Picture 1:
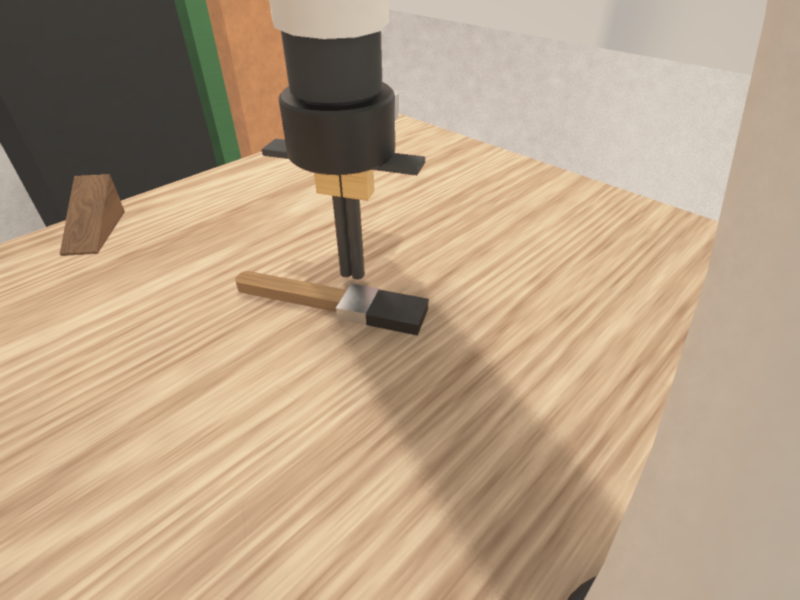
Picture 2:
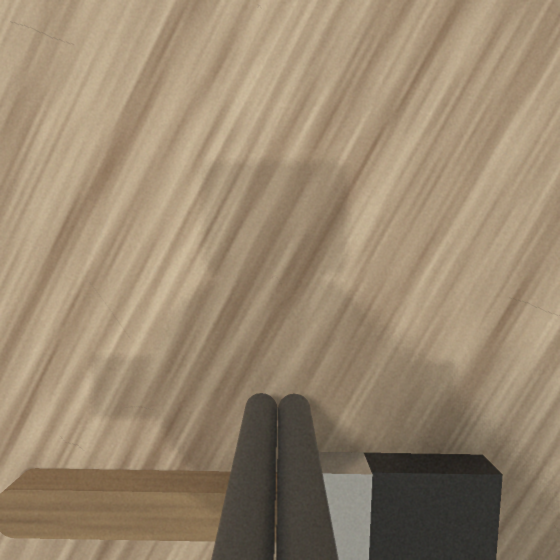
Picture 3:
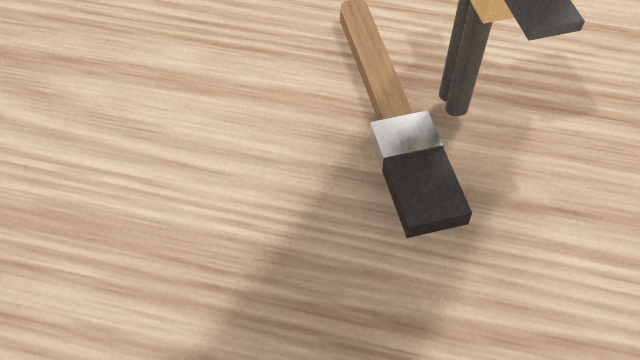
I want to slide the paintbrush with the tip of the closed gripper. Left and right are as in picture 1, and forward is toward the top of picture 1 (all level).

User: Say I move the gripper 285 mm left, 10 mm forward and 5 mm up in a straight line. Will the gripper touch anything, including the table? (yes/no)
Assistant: yes
